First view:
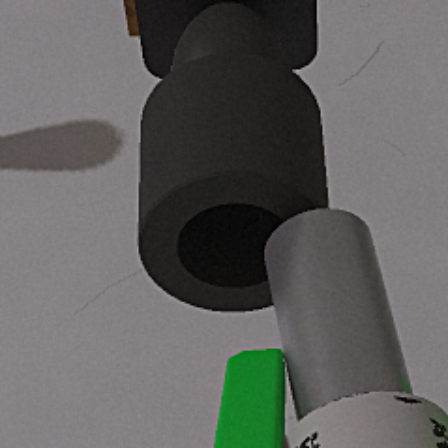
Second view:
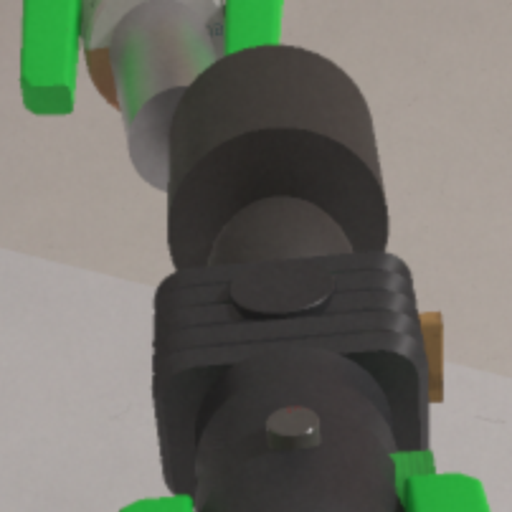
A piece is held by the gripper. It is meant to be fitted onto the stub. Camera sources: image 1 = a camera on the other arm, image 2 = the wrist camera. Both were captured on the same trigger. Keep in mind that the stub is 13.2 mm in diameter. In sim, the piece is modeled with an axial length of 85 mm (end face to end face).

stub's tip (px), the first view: x=318, y=249
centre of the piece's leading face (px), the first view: x=235, y=247
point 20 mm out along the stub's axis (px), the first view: x=292, y=137
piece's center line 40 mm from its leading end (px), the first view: x=228, y=42
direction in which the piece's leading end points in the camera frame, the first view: [0.02, 0.82, -0.58]
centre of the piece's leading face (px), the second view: x=271, y=143
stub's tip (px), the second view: x=184, y=141
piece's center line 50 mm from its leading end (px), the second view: x=288, y=371
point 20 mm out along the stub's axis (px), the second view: x=203, y=214
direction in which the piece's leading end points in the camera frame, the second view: [0.01, -0.65, 0.76]
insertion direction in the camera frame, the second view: [-0.10, -0.62, 0.78]
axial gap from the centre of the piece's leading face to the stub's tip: 3 mm
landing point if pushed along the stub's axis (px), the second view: x=267, y=133
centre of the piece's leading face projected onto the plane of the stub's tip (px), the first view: x=238, y=264
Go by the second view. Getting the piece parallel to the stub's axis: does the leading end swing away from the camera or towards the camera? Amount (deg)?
0°
